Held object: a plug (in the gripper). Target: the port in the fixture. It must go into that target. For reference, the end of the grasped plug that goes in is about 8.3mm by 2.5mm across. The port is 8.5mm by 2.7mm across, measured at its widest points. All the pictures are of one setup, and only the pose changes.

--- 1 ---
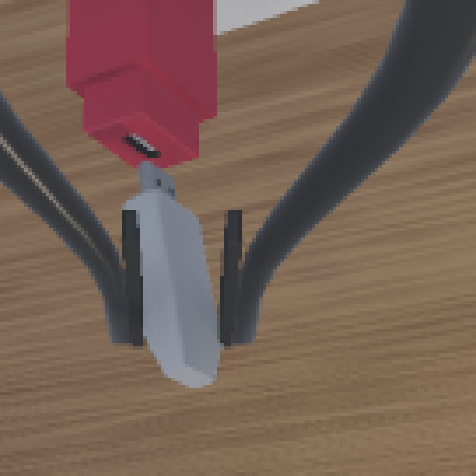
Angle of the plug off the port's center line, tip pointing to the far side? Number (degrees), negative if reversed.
5
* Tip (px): (155, 171)

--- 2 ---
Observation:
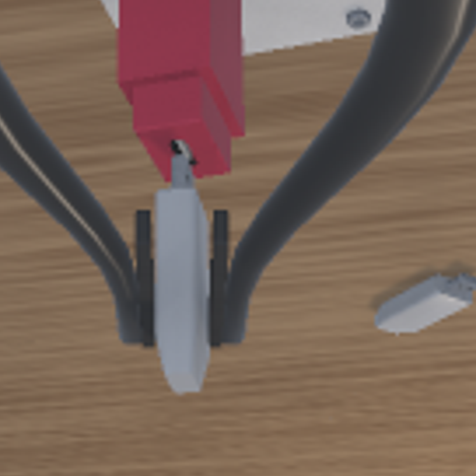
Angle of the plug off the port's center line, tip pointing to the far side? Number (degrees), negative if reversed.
-3
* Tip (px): (182, 166)

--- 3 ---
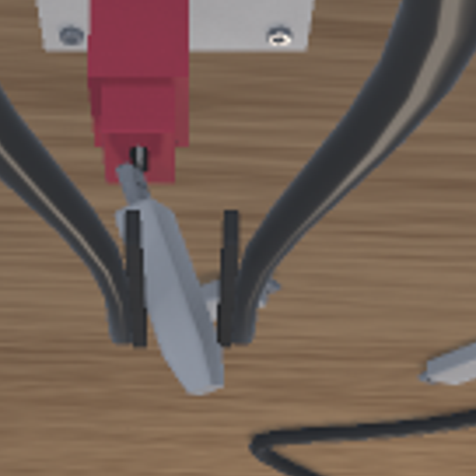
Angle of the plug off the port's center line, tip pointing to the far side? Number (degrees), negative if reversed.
-11
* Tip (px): (128, 169)

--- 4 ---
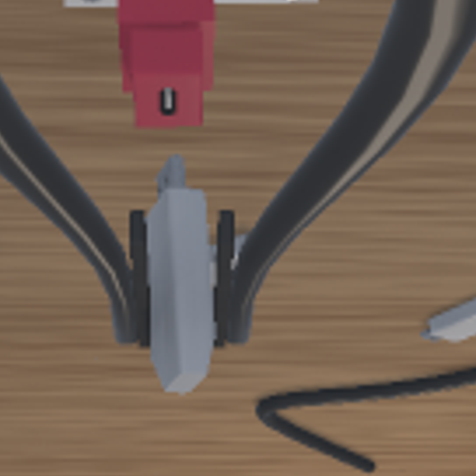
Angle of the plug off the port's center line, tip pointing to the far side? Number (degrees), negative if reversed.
0
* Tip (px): (169, 166)

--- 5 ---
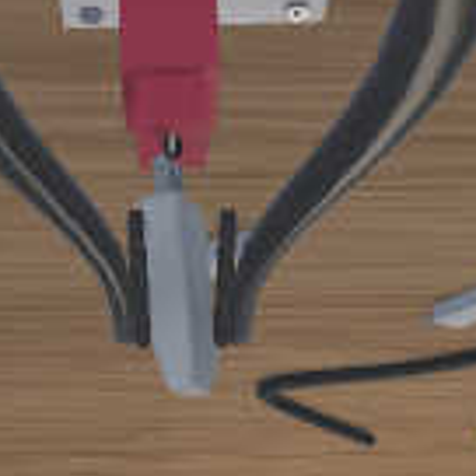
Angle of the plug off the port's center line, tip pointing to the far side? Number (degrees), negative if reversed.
-6
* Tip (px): (166, 162)

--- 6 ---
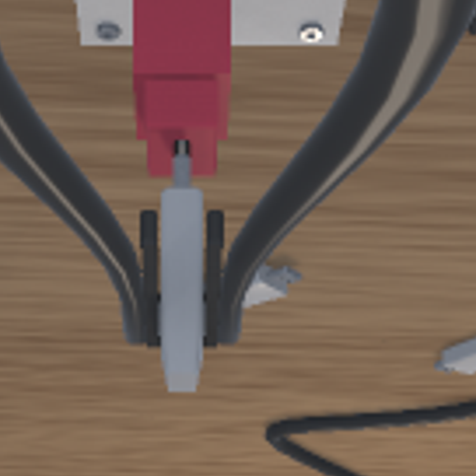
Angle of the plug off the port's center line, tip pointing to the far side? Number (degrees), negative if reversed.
0
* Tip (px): (182, 166)

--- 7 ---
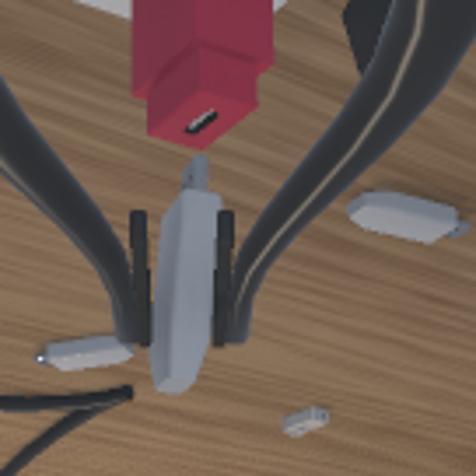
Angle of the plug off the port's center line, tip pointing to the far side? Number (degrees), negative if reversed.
-3
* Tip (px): (195, 164)

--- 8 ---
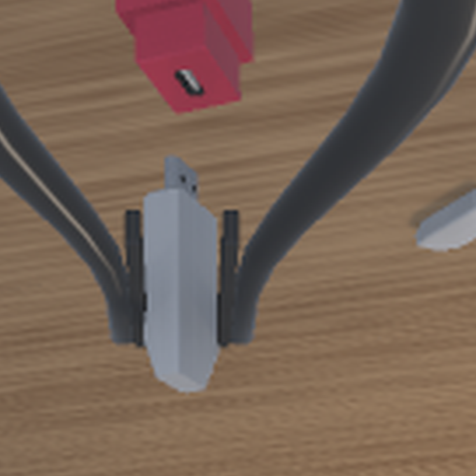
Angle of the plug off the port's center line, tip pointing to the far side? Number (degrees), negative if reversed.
0
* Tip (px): (181, 166)
